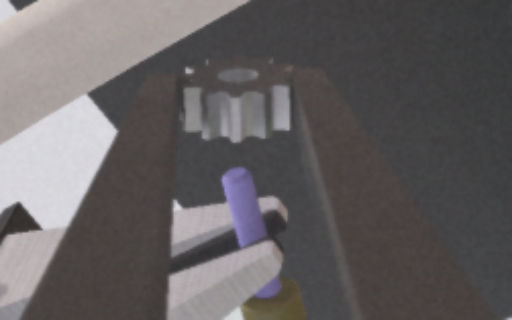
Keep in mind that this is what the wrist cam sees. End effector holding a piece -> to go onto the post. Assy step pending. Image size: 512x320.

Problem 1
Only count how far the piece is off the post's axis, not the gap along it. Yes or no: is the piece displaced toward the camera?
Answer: No
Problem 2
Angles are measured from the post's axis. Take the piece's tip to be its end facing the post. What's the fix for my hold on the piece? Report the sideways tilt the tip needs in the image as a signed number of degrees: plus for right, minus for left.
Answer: 11.8°
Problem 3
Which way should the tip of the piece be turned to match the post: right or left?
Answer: Right
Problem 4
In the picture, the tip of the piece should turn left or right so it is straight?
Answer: right
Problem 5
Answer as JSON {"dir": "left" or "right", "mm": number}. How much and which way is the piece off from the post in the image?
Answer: {"dir": "right", "mm": 3}
